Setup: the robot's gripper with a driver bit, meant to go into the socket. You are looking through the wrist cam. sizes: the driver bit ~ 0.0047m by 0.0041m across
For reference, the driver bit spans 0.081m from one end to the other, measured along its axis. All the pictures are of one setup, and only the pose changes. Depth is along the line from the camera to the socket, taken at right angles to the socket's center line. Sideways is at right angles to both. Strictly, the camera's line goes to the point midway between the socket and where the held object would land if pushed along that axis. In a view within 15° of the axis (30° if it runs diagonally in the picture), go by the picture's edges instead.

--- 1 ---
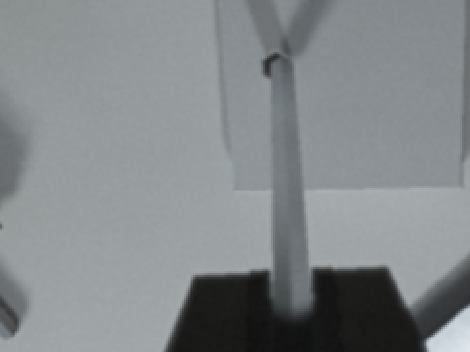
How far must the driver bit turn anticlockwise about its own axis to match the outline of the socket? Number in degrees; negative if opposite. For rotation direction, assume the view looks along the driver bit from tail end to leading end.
0.9
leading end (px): (282, 68)

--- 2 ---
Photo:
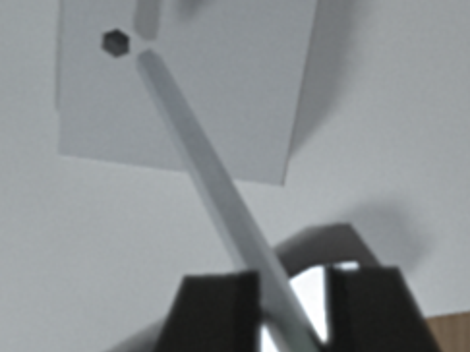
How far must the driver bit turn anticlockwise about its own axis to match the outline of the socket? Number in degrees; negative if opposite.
0.6
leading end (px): (147, 60)

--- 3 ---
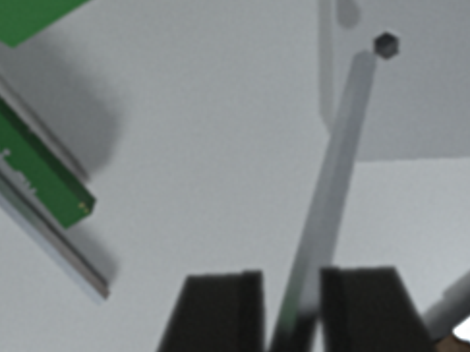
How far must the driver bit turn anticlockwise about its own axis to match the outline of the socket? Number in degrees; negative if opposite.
4.1
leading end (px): (365, 61)

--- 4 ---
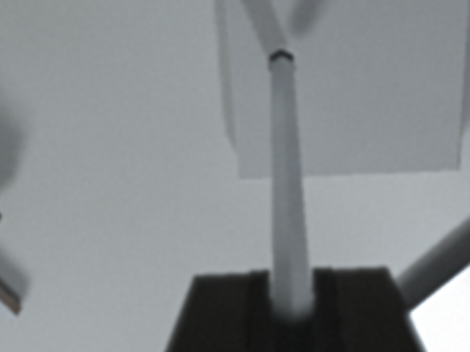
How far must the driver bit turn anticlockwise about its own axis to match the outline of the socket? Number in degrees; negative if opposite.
0.0
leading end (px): (282, 68)

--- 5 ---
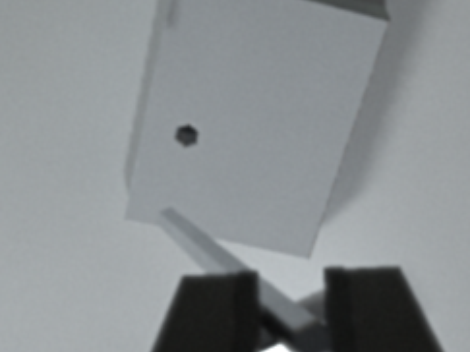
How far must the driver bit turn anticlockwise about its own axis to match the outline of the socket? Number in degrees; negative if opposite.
-2.5
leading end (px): (168, 219)

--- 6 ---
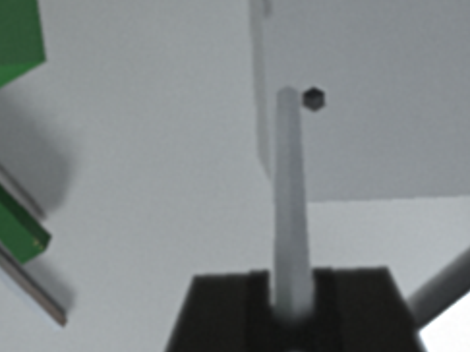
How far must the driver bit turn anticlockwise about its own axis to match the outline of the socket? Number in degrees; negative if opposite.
0.0
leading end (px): (287, 97)

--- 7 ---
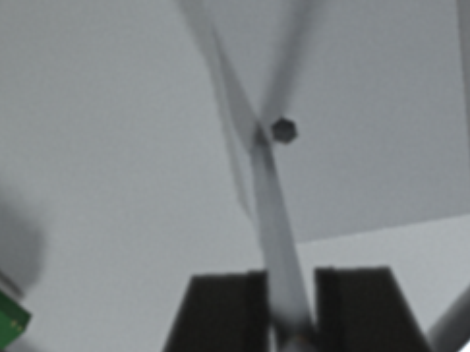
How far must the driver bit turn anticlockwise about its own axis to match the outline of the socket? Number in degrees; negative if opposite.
7.7
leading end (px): (260, 154)

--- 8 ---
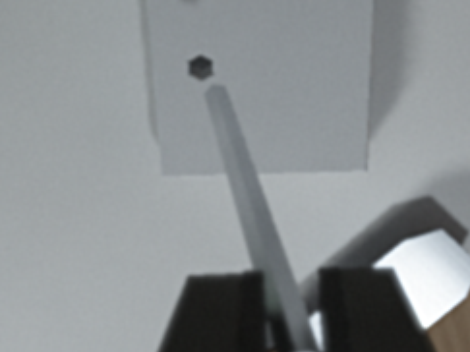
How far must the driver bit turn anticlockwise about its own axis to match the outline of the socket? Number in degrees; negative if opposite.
-17.5
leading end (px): (216, 94)
